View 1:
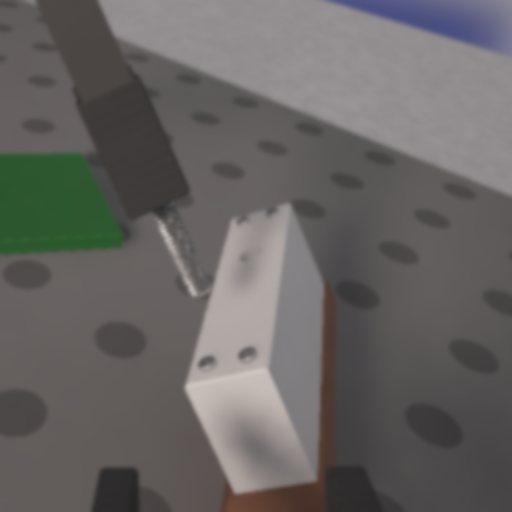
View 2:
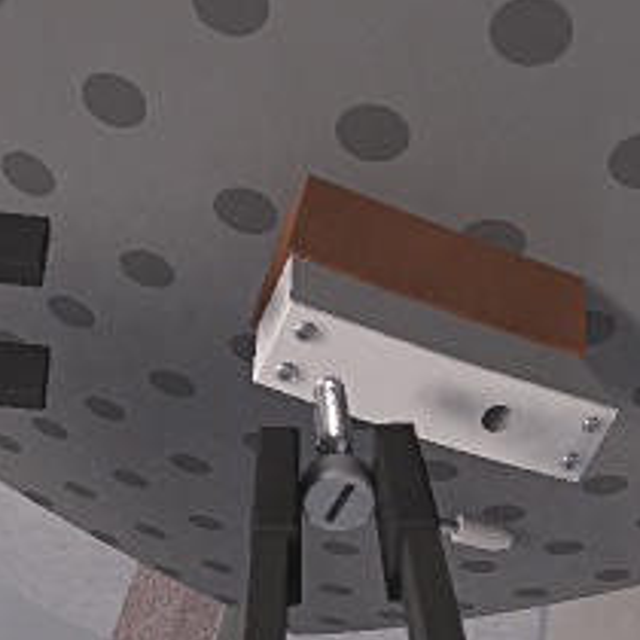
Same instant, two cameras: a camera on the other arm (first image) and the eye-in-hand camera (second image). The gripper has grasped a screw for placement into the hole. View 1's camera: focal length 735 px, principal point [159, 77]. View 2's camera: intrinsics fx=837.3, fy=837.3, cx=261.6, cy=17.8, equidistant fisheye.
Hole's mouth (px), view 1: [250, 254]
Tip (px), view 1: [200, 290]
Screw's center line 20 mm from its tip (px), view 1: [167, 217]
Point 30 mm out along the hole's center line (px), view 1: [211, 164]
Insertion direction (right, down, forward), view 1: [0.39, 0.90, 0.20]
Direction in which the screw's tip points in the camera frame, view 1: [0.39, 0.90, 0.20]
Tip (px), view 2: [330, 389]
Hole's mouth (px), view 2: [497, 418]
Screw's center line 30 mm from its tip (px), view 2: [337, 473]
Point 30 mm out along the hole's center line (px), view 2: [531, 492]
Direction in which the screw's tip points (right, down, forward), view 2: [0.04, -0.03, 1.00]
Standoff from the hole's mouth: 16 mm
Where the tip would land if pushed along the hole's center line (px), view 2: [327, 355]
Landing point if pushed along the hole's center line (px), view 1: [226, 345]
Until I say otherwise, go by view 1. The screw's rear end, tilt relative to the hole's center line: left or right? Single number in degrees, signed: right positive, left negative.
0
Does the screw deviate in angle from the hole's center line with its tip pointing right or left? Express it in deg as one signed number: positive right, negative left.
0
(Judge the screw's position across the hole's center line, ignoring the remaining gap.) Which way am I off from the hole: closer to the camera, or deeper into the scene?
Closer to the camera.
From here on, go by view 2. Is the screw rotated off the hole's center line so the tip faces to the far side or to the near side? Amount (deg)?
0°
